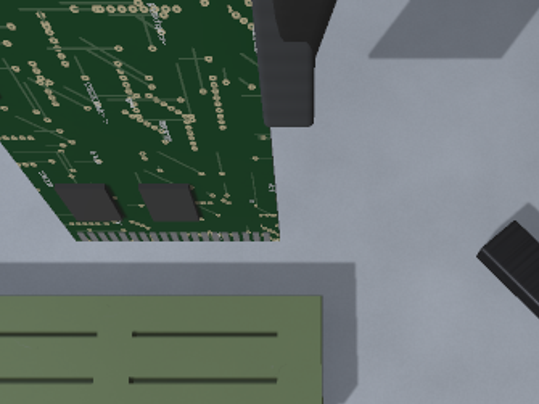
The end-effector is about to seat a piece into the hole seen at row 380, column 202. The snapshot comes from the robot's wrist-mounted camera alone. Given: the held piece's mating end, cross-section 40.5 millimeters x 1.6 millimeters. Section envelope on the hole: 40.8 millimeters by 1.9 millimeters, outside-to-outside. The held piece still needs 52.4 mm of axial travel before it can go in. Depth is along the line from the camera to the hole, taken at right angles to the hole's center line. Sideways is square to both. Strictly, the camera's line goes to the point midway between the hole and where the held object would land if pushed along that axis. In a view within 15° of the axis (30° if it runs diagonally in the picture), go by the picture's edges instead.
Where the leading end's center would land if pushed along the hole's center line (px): (215, 327)
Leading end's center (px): (178, 238)
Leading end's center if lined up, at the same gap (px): (158, 311)
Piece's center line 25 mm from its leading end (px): (147, 164)
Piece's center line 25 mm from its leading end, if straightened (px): (147, 164)
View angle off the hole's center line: 17.5 degrees
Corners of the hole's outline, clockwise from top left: (129, 376), (277, 376), (277, 383), (128, 383)
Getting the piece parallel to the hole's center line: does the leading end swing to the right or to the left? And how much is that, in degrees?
0.0 degrees
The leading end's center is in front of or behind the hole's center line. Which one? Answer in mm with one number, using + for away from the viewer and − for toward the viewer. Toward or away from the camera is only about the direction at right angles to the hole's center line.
12
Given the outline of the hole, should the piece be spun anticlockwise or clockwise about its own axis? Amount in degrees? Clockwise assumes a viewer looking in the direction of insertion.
0.0 degrees
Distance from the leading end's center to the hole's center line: 16 mm
